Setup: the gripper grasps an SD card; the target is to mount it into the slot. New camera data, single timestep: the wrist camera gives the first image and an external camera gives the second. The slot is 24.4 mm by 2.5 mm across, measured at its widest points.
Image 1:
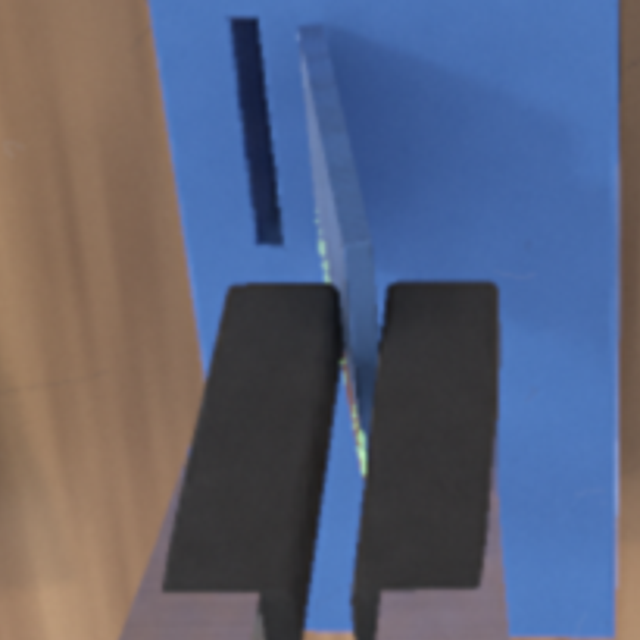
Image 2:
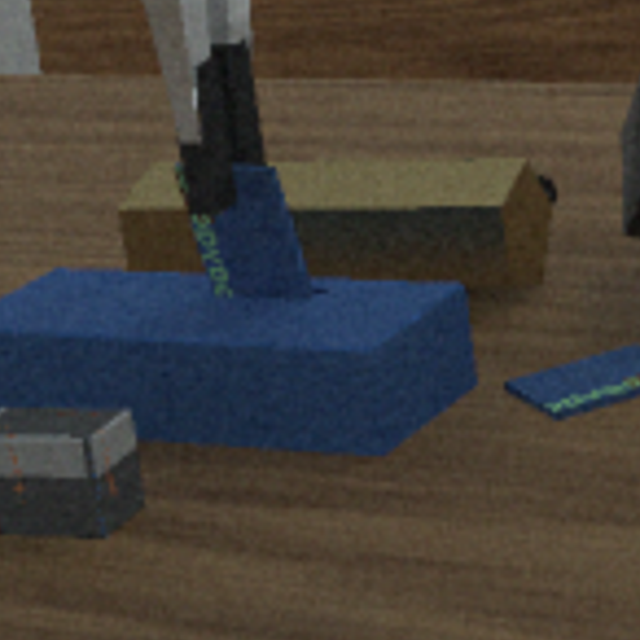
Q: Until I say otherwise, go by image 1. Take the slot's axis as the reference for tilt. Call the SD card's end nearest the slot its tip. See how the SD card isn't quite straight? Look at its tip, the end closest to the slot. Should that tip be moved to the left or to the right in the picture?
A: Right

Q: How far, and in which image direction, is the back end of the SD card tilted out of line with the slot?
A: 14° to the right

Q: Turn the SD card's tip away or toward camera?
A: toward

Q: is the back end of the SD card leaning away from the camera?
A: no

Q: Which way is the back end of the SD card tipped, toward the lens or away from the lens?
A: Toward the lens

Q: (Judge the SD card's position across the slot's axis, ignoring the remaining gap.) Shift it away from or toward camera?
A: Away

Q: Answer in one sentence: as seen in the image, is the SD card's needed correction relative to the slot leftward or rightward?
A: Its needed correction is leftward.

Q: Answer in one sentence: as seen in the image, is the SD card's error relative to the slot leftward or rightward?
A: Its error is rightward.

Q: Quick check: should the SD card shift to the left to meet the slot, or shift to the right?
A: It should shift to the left.
